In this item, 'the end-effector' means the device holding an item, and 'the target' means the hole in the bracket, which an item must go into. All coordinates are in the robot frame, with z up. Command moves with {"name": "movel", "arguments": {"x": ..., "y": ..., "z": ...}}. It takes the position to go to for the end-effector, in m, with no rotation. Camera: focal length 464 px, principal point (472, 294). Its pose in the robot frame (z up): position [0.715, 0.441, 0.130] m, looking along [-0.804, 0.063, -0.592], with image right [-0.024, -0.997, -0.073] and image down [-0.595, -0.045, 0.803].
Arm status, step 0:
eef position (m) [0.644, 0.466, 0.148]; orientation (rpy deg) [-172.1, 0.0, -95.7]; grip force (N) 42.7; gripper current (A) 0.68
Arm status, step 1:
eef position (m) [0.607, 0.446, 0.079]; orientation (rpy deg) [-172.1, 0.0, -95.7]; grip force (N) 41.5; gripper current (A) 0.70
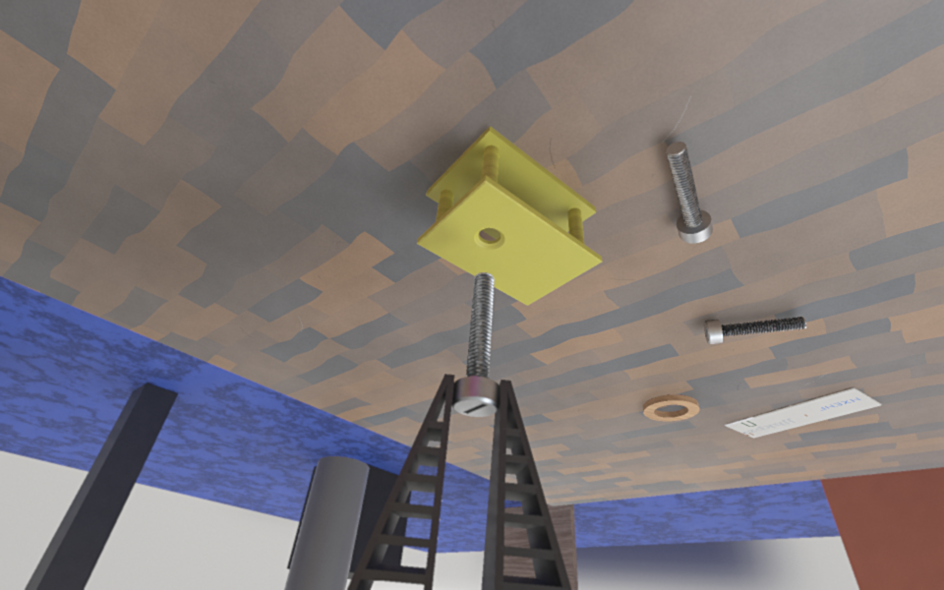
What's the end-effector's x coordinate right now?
0.607 m
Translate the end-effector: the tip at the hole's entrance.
{"name": "movel", "arguments": {"x": 0.603, "y": 0.445, "z": 0.060}}
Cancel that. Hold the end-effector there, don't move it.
{"name": "movel", "arguments": {"x": 0.607, "y": 0.446, "z": 0.079}}
